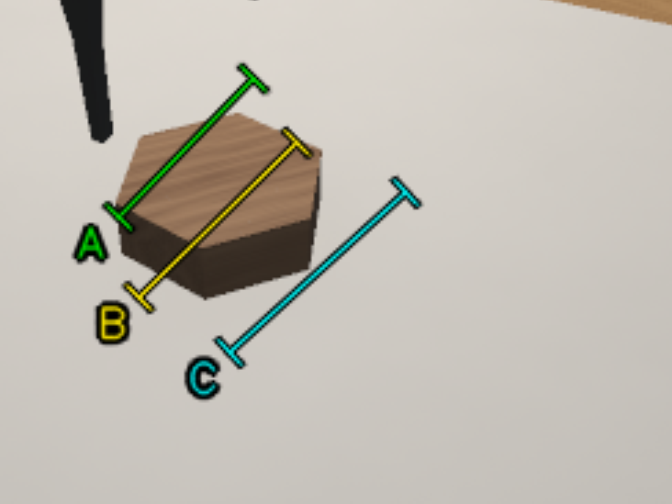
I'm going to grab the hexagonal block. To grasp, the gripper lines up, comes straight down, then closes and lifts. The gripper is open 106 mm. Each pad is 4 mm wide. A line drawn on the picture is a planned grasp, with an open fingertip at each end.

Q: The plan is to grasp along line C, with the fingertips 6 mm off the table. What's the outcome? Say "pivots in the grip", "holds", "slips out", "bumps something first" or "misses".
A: misses
